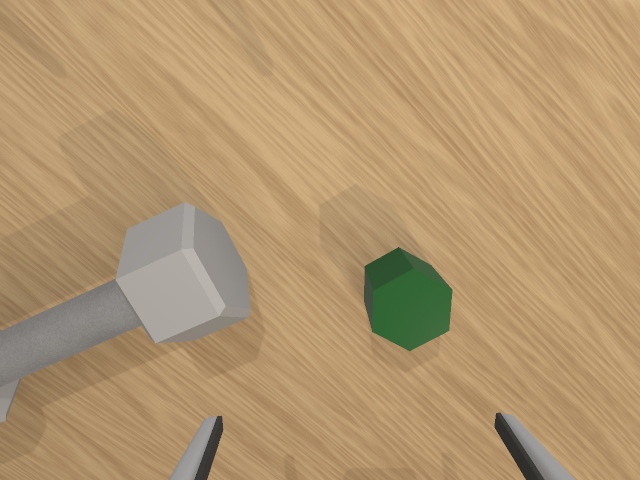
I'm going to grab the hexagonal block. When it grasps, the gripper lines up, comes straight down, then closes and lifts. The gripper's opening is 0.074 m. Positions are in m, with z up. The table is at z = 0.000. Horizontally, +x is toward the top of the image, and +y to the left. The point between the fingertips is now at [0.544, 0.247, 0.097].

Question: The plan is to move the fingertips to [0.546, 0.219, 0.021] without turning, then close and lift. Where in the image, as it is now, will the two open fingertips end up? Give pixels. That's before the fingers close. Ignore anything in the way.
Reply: [323, 300] and [483, 298]

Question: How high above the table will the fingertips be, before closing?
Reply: 0.021 m

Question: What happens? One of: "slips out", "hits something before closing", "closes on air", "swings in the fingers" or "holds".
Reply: holds
